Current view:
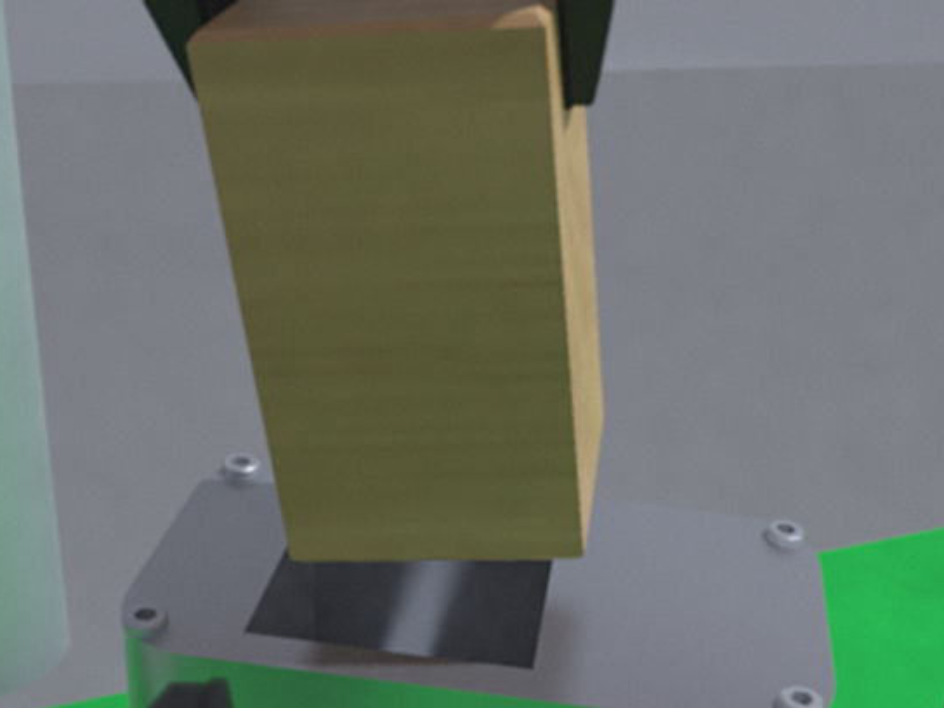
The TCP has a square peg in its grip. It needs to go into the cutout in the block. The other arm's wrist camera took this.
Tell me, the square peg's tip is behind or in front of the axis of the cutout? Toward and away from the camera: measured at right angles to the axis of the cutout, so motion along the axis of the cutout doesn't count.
behind
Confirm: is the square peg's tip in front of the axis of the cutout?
no
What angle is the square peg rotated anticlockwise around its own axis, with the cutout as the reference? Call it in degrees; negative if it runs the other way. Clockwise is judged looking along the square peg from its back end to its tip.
0
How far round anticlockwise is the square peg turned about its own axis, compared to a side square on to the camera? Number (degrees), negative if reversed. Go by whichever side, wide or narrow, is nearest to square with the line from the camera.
-12
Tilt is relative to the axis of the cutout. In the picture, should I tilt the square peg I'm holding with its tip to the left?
Yes
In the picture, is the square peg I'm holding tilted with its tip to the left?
No
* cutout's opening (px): (414, 572)
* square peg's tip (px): (459, 490)
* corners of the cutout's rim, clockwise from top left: (314, 490), (560, 521), (533, 669), (243, 632)
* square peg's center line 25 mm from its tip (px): (439, 335)
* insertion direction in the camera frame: [-0.09, 0.86, 0.51]
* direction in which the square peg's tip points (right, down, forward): [0.07, 0.85, 0.52]
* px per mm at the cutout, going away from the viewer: 3.6
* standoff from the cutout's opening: 14 mm
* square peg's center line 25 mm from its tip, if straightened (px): (468, 335)
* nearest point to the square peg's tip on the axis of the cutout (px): (417, 494)
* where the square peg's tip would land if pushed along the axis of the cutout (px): (454, 568)
